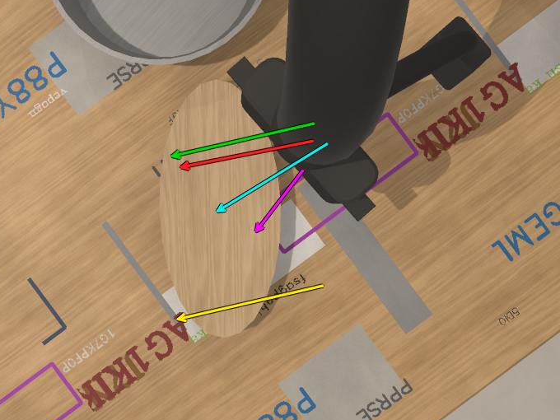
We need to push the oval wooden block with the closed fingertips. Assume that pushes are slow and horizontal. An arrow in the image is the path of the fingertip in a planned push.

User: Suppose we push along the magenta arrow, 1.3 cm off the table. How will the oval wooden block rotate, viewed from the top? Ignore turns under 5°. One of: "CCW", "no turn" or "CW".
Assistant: CW
